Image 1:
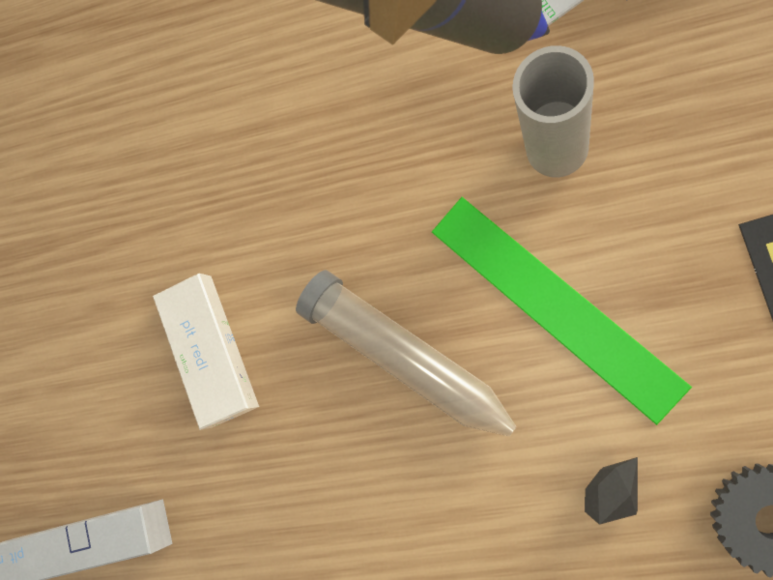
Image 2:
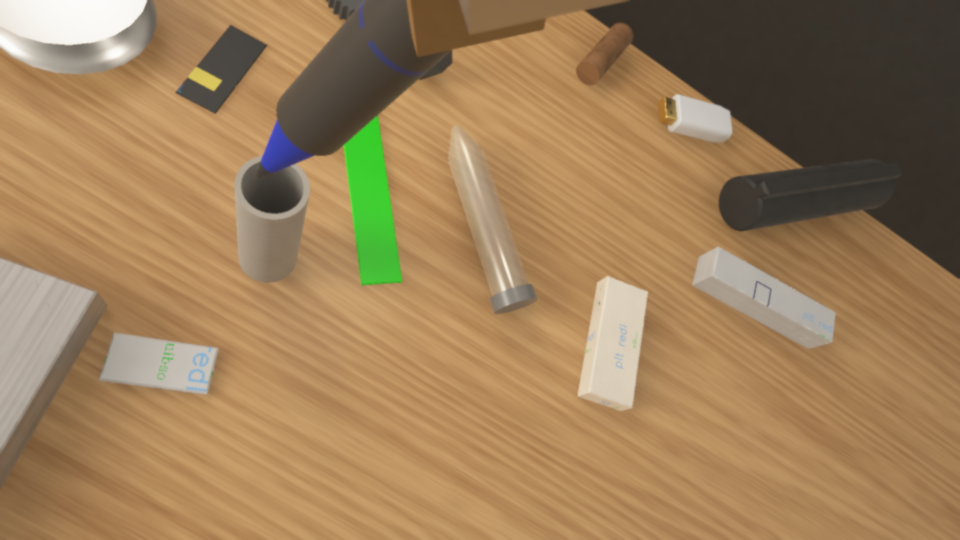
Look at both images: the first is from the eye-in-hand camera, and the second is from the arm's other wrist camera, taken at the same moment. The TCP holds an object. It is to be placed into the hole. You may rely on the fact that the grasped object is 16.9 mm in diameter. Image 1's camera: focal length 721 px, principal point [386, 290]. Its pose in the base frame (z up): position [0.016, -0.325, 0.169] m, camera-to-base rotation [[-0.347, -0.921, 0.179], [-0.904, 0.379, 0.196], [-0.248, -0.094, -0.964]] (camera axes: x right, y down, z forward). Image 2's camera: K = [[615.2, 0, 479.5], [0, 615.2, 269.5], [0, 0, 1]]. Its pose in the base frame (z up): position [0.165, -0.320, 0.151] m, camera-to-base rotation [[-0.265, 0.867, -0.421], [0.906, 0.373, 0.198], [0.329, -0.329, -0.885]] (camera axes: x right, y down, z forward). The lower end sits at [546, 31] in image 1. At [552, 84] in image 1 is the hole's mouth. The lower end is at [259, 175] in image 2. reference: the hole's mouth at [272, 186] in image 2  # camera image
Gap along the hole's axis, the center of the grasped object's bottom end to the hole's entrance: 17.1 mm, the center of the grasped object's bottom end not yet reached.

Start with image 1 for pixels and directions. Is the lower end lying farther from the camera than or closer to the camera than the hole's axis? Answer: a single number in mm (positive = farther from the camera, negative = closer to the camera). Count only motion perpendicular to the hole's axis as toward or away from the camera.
7

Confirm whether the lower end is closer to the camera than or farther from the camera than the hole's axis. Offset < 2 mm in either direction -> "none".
Farther

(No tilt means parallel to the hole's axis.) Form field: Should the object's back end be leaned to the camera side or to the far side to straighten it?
The back end should be leaned 14° to the far side.

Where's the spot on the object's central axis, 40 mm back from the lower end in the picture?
[483, 2]

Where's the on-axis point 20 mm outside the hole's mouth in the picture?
[550, 52]

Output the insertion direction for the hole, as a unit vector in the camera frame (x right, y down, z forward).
[0.25, 0.09, 0.96]

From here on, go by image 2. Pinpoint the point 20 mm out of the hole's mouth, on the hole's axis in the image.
[275, 152]

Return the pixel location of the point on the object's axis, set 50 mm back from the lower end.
[356, 76]

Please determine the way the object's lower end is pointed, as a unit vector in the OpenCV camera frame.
[-0.65, 0.30, 0.70]

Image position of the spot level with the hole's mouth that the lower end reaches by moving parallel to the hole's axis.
[258, 203]

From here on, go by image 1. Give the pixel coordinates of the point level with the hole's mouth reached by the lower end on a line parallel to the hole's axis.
[548, 59]

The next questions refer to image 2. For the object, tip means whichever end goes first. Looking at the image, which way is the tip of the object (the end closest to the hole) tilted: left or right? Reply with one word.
left
